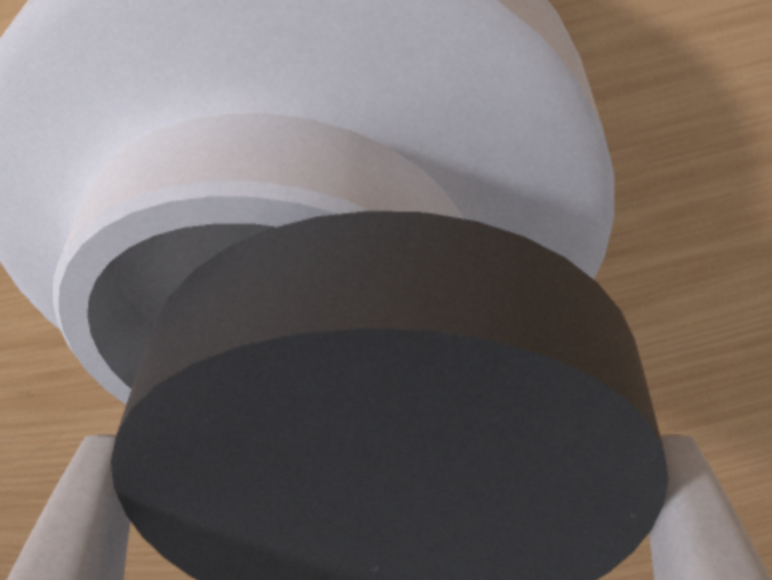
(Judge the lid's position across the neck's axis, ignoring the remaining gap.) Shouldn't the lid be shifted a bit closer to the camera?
Yes
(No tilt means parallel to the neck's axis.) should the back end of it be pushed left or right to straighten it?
right
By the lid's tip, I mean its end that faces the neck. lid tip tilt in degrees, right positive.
2
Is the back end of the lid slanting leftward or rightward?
It slants leftward.
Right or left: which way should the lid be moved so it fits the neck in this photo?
left
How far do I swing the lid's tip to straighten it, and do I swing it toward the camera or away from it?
7°, toward the camera
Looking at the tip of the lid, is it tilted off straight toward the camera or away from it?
Away
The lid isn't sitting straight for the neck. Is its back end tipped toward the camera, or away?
Toward
